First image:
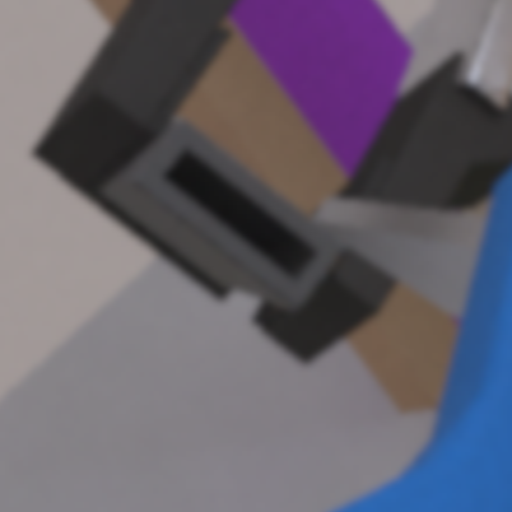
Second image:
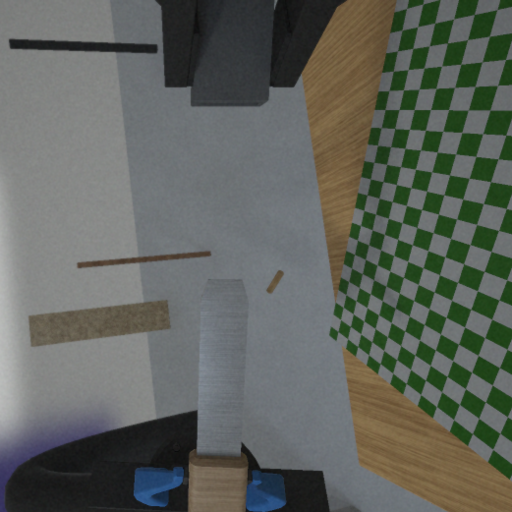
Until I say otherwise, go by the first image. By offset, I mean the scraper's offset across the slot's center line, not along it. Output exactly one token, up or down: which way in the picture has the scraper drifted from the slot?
down
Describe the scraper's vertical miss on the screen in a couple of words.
Too far down
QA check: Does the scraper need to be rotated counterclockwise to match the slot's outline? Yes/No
No
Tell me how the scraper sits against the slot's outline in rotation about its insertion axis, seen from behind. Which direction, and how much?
Counterclockwise, 4.4 degrees
